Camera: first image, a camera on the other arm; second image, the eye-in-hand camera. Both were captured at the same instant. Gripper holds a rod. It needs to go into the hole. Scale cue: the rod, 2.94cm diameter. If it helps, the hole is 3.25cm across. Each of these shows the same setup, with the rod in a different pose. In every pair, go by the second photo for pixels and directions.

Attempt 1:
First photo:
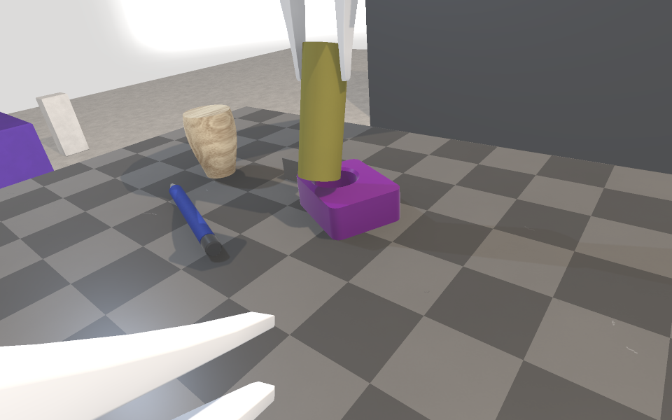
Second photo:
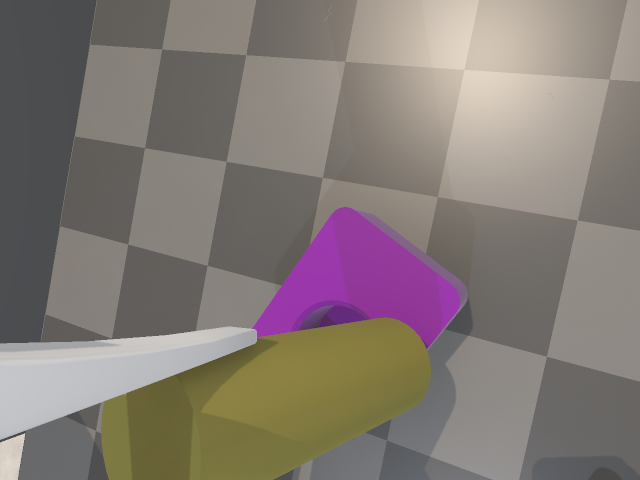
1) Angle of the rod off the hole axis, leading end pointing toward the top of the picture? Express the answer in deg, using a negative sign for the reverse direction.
-2

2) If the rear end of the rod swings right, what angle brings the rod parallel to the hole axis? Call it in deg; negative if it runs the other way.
15

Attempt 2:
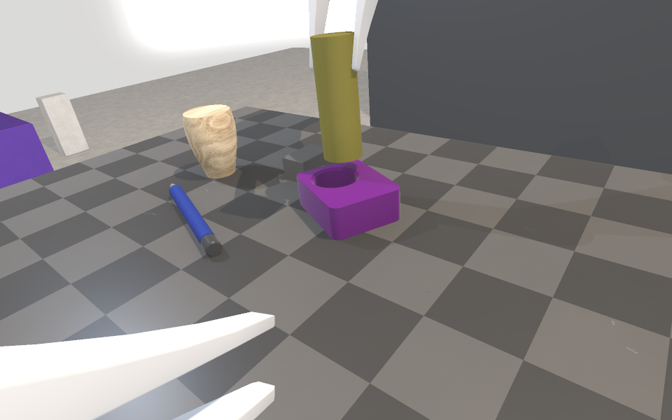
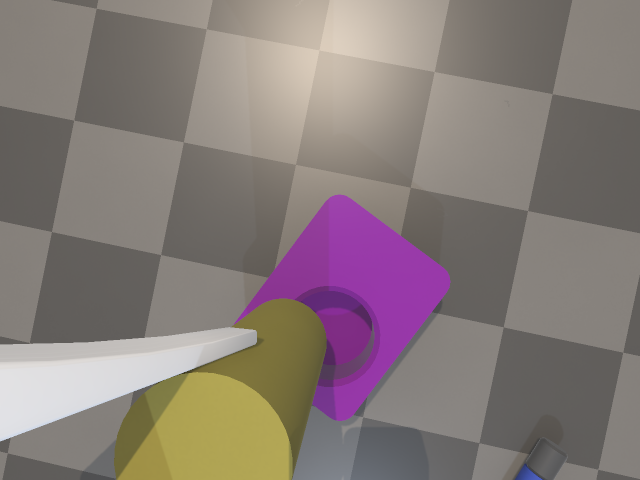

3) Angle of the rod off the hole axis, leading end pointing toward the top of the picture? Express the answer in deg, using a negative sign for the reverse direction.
1

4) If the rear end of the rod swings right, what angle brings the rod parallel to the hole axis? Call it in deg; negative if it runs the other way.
1

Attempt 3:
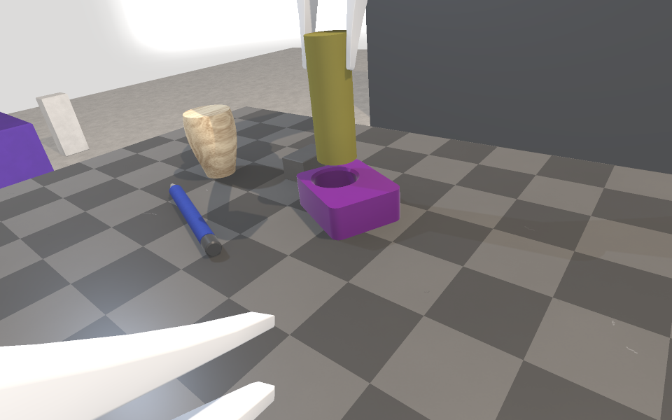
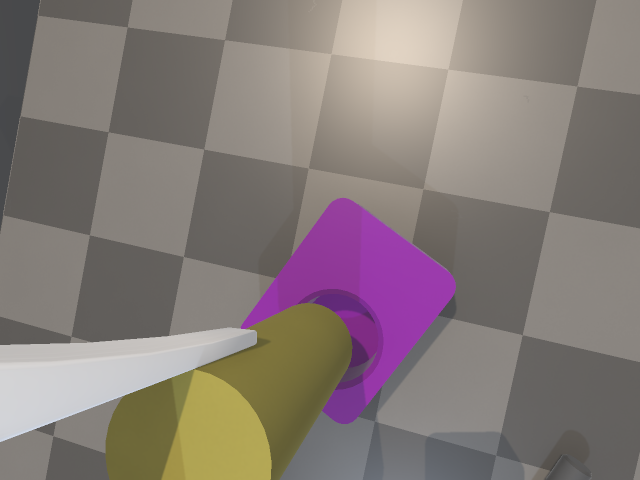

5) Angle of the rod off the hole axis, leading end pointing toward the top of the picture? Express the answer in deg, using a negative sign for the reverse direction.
0

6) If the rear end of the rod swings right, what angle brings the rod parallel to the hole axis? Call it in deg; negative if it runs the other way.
0

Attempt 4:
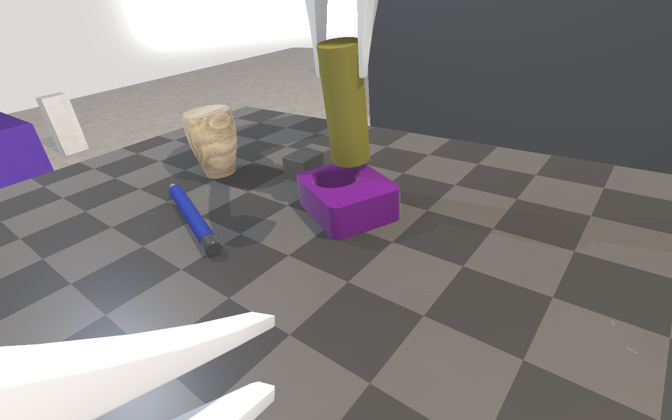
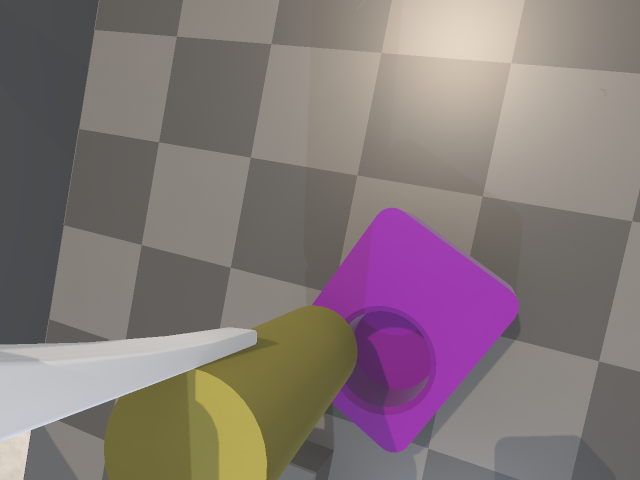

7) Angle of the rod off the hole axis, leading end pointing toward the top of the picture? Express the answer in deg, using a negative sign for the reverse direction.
-1

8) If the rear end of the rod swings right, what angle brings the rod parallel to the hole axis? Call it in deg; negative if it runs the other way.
-6
